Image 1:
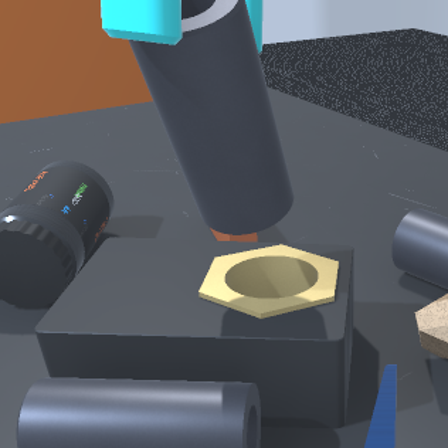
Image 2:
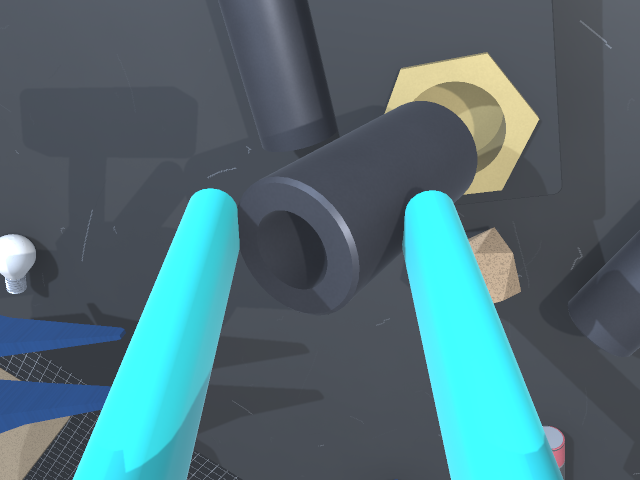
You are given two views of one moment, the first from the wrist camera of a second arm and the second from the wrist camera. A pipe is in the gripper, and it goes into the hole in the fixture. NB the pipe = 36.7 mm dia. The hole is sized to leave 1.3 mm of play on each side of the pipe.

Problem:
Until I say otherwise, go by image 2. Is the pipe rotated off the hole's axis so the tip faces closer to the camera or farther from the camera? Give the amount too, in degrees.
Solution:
Farther, 1°
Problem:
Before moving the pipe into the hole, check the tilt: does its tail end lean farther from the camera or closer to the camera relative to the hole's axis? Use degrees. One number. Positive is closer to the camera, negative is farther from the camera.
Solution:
1
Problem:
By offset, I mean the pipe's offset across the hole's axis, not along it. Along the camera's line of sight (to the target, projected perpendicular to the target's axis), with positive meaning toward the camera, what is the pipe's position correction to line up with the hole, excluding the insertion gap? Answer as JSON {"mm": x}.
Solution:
{"mm": -4.0}
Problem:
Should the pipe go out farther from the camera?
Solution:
Yes
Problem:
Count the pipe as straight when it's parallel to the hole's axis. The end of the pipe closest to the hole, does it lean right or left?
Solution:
It leans right.
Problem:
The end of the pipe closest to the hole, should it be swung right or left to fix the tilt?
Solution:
It should be swung left.
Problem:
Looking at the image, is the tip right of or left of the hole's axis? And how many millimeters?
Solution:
Left, 8.9 mm
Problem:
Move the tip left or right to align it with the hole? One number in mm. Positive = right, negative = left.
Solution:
8.9
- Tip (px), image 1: (246, 201)
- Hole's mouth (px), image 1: (272, 276)
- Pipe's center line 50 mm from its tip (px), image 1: (207, 81)
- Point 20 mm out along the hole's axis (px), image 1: (268, 231)
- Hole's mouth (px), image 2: (452, 132)
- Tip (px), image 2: (424, 155)
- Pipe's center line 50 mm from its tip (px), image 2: (346, 211)
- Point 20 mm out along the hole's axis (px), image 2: (451, 151)
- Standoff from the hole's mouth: 35.6 mm
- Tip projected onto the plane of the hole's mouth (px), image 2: (430, 119)
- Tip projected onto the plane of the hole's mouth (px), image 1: (254, 283)
